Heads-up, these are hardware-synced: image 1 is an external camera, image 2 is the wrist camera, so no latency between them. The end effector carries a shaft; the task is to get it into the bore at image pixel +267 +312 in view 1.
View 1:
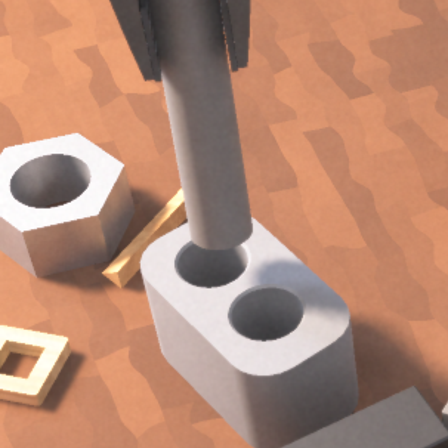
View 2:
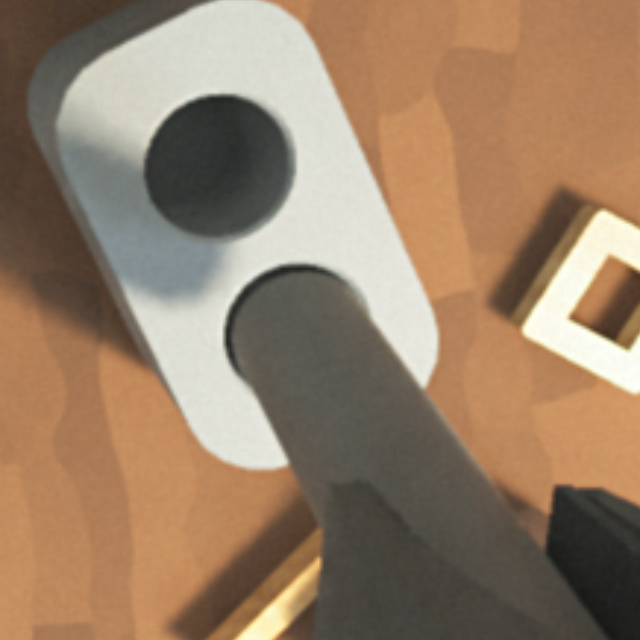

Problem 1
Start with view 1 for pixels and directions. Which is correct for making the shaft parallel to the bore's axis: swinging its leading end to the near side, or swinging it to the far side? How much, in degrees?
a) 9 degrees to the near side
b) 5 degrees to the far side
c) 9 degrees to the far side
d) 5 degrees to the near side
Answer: c
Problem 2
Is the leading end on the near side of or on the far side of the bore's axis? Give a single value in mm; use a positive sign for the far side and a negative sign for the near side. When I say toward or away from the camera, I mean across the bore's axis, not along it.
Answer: +19.0
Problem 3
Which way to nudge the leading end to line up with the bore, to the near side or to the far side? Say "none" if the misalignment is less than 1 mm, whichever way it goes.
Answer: near side
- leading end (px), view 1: [221, 231]
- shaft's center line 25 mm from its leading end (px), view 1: [209, 154]
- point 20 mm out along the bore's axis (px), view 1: [258, 261]
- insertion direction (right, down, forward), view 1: [-0.04, 0.67, 0.74]
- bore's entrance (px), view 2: [218, 167]
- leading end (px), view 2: [298, 333]
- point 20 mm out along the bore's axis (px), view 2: [257, 192]
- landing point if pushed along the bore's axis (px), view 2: [268, 305]
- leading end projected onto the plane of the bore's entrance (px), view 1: [228, 267]
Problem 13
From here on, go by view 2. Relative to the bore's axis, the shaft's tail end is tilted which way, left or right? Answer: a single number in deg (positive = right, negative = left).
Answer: -1
